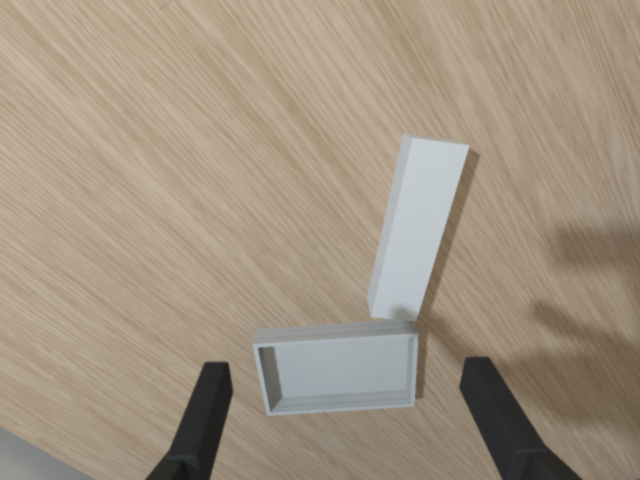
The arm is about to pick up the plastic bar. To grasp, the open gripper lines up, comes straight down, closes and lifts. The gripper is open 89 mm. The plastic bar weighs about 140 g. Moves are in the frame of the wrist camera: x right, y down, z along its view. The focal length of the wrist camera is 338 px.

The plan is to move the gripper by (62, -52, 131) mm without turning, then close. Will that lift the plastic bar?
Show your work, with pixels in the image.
Open fingertips: (355, 241) and (470, 240)
Their height above the table: 24 mm
Way in: clear.
The fingers overlap it by 3 mm from their tips.
Width at the pads: 41 mm
Once gripped, the pads press on it about 10° from head-on.
Weight: about 140 g
Center of mass: (410, 233), 1 mm horizontally from the middle of where it's gripped
The pads can hold that.
Answer: Yes.
